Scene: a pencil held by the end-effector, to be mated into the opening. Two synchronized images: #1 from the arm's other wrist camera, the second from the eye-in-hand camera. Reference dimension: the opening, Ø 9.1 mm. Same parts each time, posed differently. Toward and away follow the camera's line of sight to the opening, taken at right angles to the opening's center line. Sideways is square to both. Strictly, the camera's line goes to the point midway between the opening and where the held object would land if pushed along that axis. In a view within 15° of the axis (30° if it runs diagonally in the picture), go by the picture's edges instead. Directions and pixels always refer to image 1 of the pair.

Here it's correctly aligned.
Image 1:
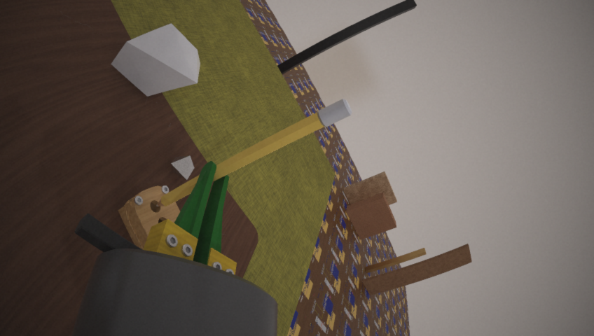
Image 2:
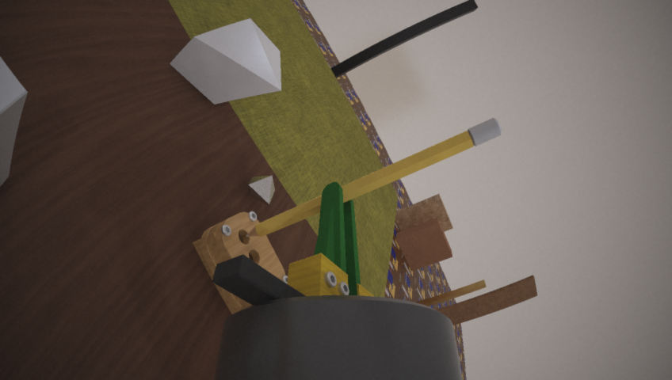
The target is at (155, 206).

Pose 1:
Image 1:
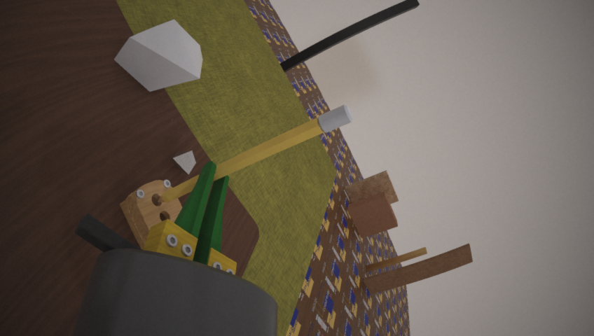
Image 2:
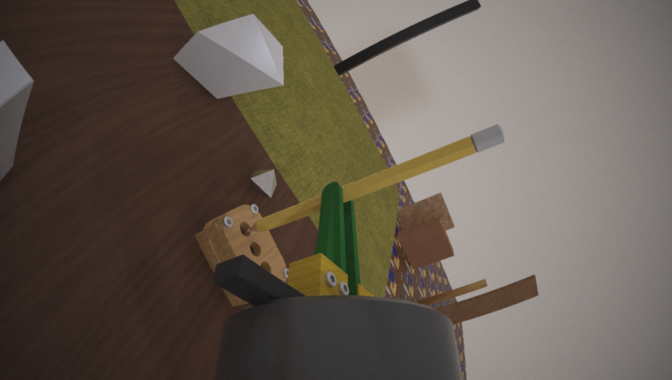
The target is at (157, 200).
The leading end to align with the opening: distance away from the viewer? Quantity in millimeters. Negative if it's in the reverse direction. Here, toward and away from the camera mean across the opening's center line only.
-0.3
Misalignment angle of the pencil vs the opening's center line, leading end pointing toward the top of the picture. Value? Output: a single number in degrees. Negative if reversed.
2
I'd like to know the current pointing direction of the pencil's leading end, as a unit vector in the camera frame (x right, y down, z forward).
[-0.85, 0.34, 0.41]

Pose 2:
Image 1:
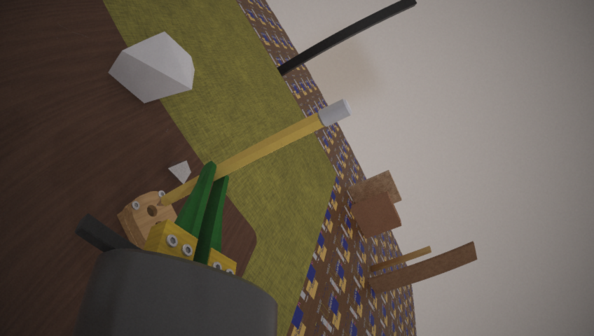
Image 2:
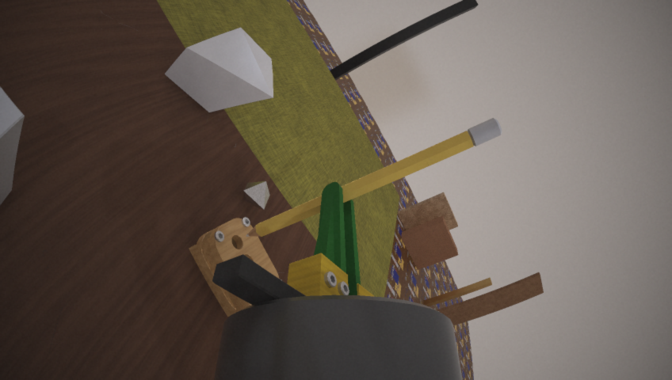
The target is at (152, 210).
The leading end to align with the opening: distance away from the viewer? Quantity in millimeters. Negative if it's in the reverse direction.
1.3
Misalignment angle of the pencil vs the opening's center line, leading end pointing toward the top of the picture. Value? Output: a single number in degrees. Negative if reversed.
1
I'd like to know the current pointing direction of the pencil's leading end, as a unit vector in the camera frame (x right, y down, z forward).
[-0.85, 0.38, 0.36]

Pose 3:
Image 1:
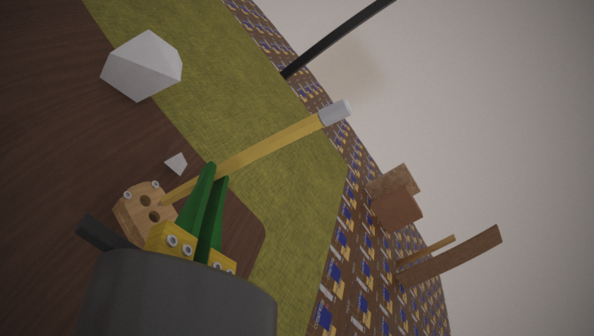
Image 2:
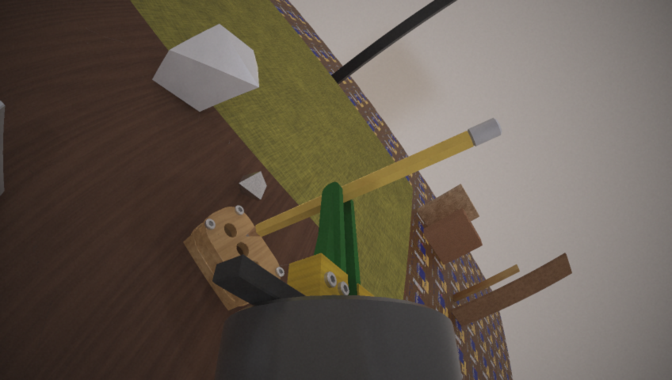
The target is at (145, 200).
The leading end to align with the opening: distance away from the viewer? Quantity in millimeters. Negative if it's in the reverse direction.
-0.5
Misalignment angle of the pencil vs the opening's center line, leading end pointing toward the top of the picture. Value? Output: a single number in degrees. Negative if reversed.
9
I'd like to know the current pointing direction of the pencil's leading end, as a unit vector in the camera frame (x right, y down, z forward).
[-0.85, 0.38, 0.36]

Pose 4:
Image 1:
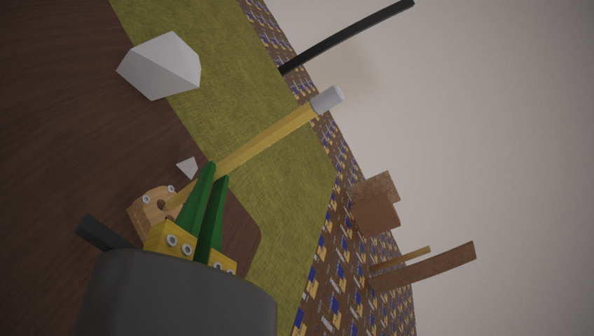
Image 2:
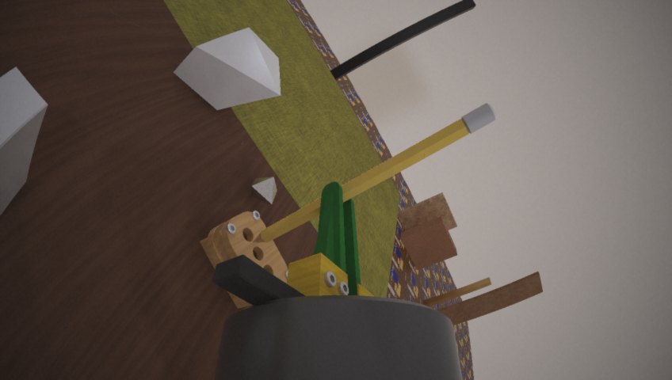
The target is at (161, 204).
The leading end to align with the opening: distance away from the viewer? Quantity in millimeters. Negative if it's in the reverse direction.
8.3
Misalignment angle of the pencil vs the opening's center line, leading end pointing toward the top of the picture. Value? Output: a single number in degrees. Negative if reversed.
-4
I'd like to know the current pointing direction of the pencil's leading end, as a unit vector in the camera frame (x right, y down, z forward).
[-0.80, 0.45, 0.39]
